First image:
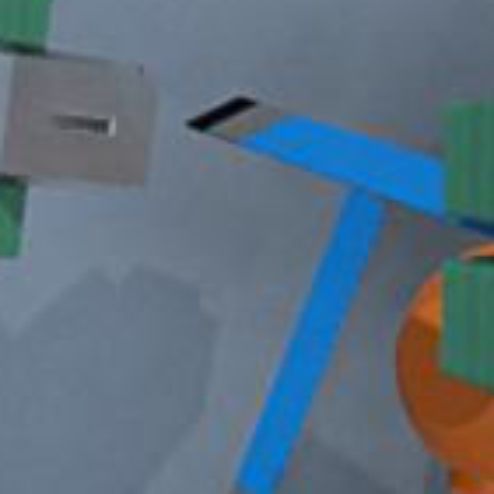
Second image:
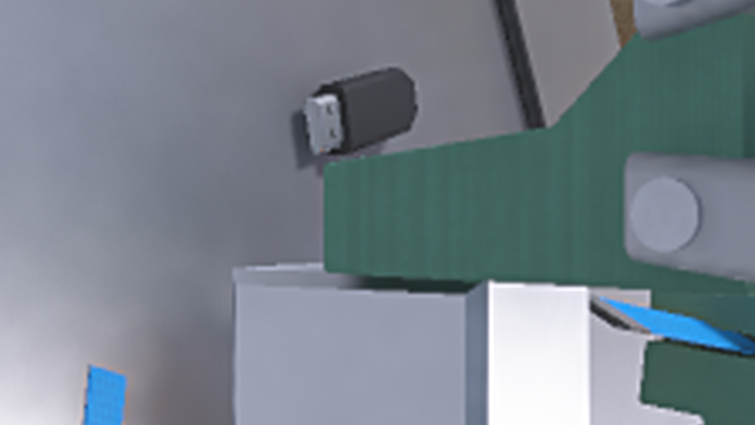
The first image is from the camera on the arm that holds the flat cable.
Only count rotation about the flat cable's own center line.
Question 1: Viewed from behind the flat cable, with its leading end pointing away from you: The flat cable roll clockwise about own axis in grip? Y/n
no

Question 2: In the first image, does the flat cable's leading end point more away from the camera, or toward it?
away

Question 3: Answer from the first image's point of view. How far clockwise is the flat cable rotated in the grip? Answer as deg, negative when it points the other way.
-23

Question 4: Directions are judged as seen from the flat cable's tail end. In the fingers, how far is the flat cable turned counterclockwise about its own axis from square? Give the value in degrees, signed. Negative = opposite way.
23

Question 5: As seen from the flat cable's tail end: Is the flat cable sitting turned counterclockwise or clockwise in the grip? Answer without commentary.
counterclockwise
